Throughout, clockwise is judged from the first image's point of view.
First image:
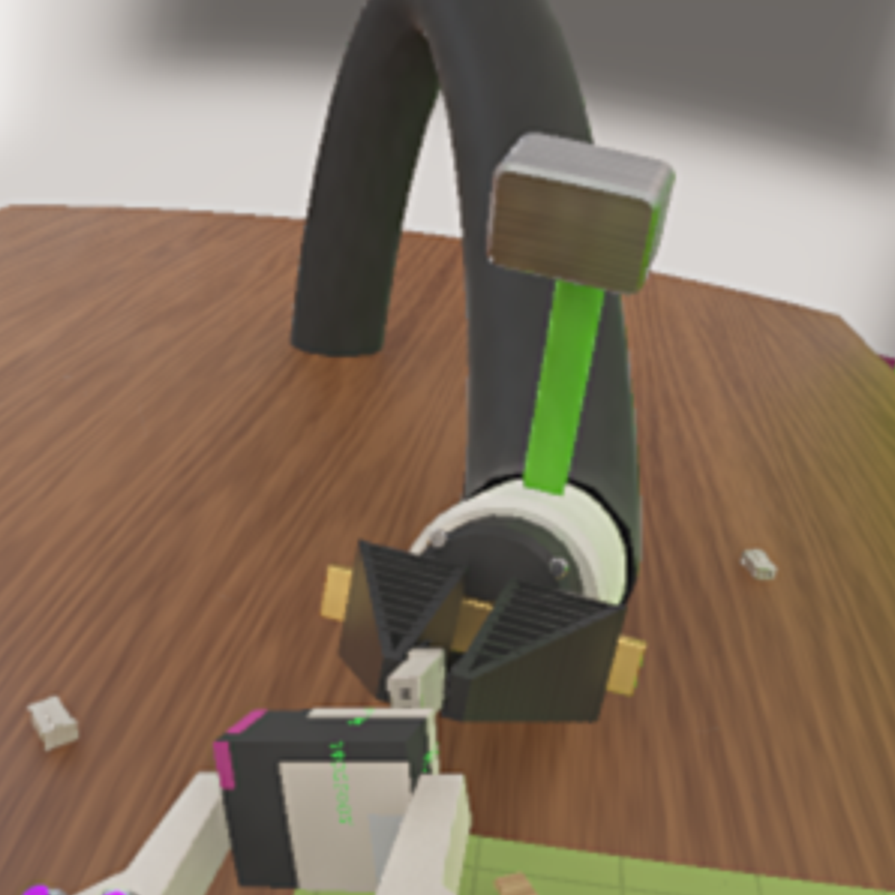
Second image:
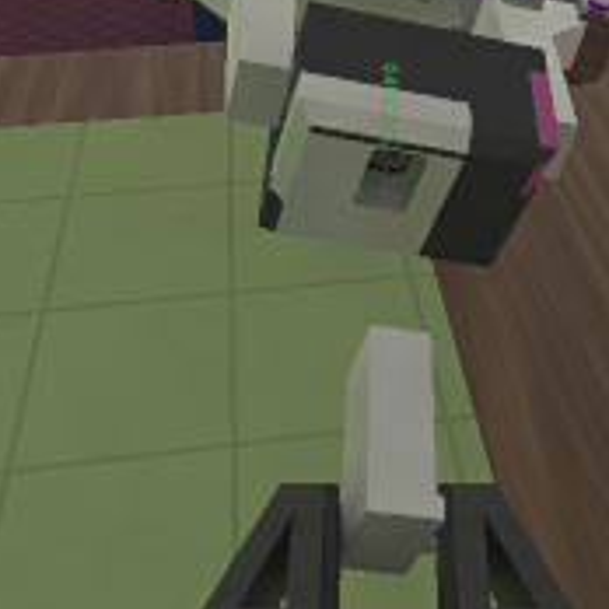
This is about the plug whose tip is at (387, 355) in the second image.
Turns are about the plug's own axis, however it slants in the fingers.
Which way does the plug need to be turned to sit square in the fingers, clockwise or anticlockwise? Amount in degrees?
15 deg clockwise
